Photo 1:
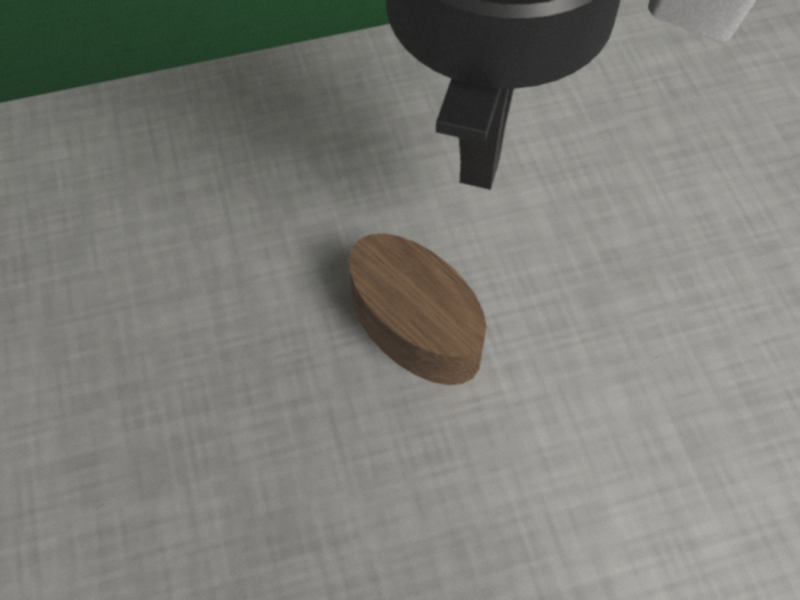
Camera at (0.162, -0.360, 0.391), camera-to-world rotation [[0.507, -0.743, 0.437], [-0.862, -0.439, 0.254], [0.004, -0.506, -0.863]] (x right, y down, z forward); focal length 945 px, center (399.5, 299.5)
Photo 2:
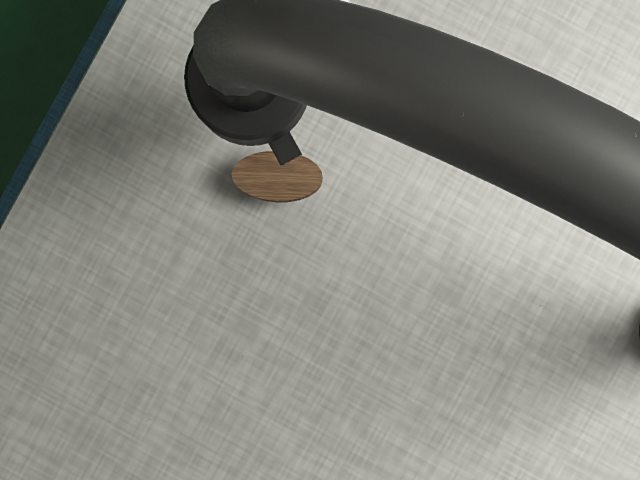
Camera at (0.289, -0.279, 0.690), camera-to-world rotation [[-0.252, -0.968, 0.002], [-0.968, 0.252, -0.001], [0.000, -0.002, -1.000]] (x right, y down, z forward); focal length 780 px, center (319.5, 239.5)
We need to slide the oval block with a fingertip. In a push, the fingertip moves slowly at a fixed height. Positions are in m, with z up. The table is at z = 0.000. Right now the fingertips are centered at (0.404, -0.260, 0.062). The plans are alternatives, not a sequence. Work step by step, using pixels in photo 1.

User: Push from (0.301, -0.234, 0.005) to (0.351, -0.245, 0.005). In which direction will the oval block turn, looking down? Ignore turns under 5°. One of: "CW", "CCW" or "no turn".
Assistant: Center of mass: (415, 308)
Path: (311, 380) to (389, 309)
Looking along the push, its line passes 0.012 m left of the center of mass.
Pushing on the left turns it clockwise.
Answer: CW

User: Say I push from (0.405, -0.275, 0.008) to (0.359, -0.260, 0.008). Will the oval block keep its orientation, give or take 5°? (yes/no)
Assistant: Center of mass: (415, 308)
Path: (500, 251) to (426, 306)
The line of the push goes through the center of mass.
That leaves almost no lever to turn it.
Answer: yes
